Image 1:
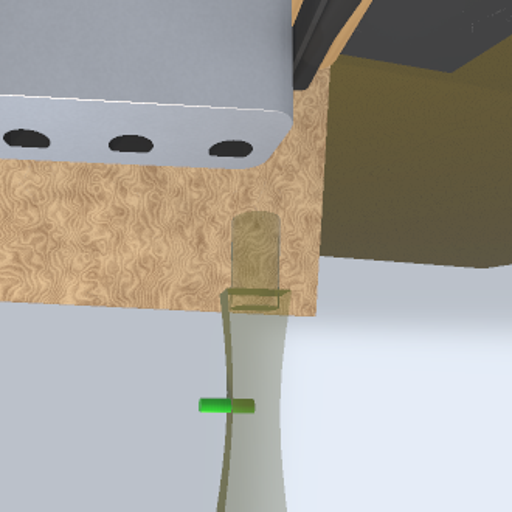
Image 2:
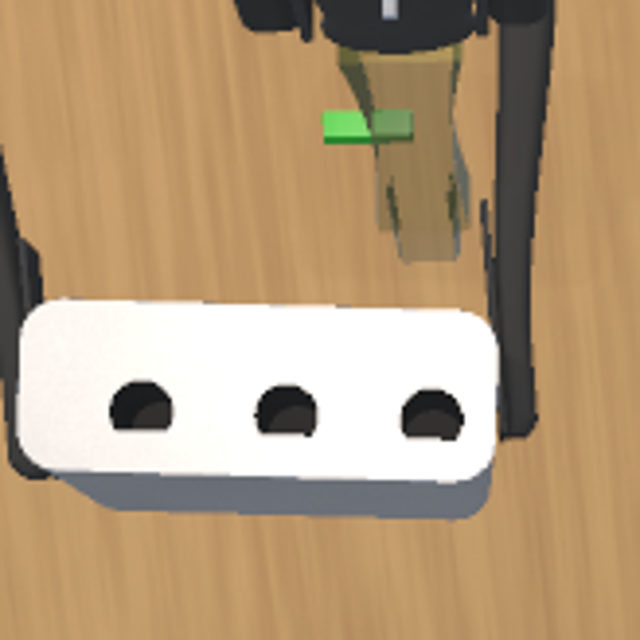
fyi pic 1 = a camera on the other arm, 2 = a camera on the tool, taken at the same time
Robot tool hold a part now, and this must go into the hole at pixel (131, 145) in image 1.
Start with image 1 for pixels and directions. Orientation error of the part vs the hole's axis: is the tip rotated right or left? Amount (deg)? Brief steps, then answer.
Tip at (255, 218)
50 mm back along its center line: (251, 490)
If it were straight, that would be at (258, 490)
The difference has a component of 7.1 px left
At about 5.56 px/mm, that's 7.1 / 5.56 = 1.3 mm
Its tail end leans asin(1.3 / 50) = 1° that way, so its tip points right
=> 1 degree right
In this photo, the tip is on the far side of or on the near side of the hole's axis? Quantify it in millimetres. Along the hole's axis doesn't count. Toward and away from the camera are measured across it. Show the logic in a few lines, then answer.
Image 1: tip at (255, 218), hole at (131, 145)
Image 2: tip at (429, 244), hole at (286, 415)
Let g be the gap along the axis, d the offset away from image 1's camera, and s the offset to the right in image 1
s ≈ 24.8 mm
In image 1 it looks 12.0 mm out along the axis: 0.9 g + 0.43 d - 0.05 s = 12.0
In image 2 it looks 10.7 mm out along the axis: 0.27 g - 0.9 d - 0.33 s = 10.7
Solving: g = 21.6 mm, d = -14.5 mm
=> 14.5 mm to the near side
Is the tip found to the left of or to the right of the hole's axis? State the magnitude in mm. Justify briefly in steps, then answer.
Tip at (255, 218), hole at (131, 145)
Gap along the axis ≈ 21.5 mm
Pushed straight in, it lands at (254, 104)
Its miss has a component of 123.3 px right
Scale that way ≈ 4.97 px/mm
Offset = 123.3 / 4.97 = 24.8 mm
=> 24.8 mm right
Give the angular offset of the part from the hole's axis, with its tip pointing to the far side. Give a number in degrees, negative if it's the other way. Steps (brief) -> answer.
If it were straight, the part would be seen about 72° from end-on
It's seen about 72° from end-on
Its tail end leans 72 - 72 = 0°
=> 0
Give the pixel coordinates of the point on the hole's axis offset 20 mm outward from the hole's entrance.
(131, 236)
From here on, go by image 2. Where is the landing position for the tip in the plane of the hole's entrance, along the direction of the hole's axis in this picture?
(432, 297)
